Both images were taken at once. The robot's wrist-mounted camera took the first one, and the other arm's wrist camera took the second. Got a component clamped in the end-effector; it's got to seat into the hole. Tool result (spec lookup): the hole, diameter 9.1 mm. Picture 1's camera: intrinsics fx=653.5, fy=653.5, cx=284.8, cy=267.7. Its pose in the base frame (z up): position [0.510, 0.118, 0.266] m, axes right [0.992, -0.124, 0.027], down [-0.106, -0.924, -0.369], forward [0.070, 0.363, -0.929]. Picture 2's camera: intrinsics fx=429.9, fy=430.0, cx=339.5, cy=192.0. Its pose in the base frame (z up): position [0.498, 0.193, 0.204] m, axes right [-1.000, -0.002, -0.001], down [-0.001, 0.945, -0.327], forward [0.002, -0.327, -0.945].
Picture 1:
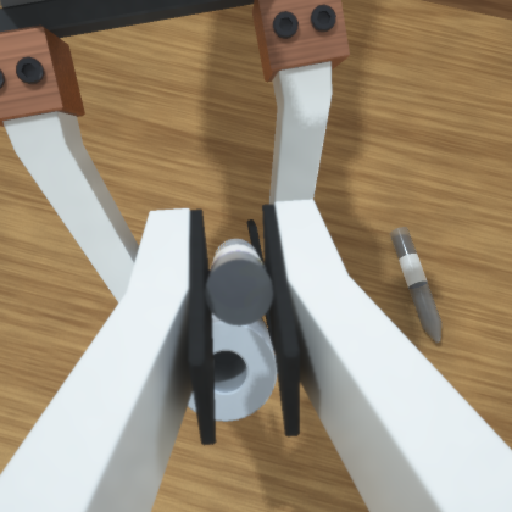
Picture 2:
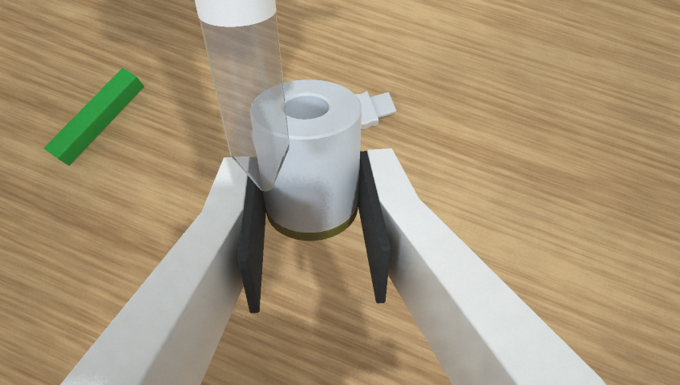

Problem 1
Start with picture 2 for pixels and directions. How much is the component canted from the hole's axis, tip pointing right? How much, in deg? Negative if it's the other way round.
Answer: 0
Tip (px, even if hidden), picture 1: x=235, y=256
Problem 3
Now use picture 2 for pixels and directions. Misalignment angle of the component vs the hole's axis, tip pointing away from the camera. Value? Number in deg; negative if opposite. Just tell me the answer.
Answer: 1
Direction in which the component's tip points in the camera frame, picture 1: [-0.08, -0.10, 0.99]
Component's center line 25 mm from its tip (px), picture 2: x=239, y=25
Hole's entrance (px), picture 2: x=306, y=105
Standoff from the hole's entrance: 0 mm
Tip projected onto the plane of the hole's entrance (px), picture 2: x=266, y=187
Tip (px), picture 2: x=266, y=186
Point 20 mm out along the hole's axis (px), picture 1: x=224, y=402
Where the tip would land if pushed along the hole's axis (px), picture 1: x=235, y=256
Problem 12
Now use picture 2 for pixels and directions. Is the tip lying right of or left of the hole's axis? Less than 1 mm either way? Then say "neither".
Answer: Left
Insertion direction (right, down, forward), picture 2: [0.00, 0.74, 0.67]
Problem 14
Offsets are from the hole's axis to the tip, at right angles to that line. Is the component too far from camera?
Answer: No
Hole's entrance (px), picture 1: x=225, y=372
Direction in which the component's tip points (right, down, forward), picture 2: [0.00, 0.73, 0.68]
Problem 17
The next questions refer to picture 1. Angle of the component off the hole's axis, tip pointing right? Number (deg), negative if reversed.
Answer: 0
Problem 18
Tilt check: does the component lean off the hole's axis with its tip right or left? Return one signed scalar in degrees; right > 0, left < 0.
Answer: 0
